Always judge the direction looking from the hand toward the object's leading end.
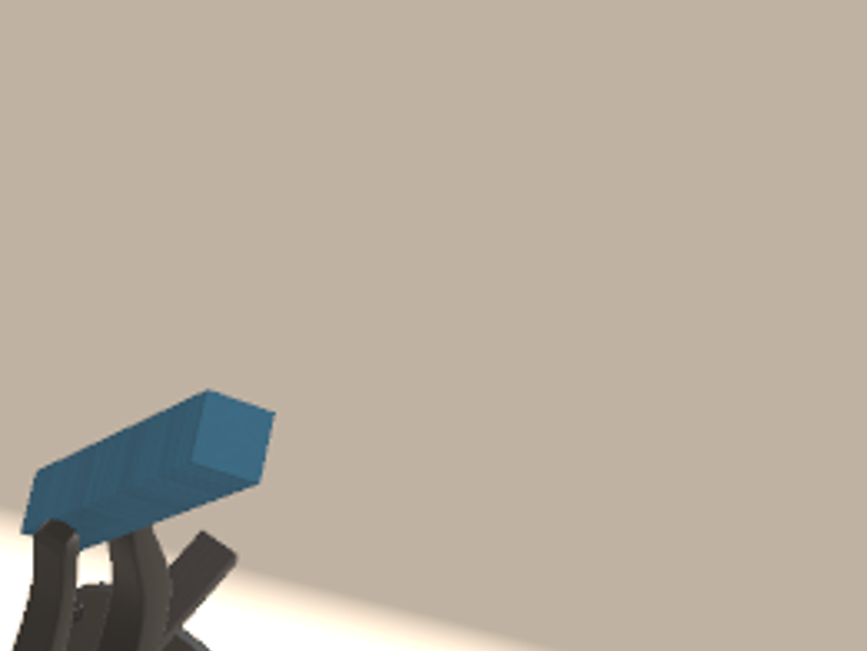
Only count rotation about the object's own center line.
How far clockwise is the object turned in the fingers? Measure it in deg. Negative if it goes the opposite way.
29
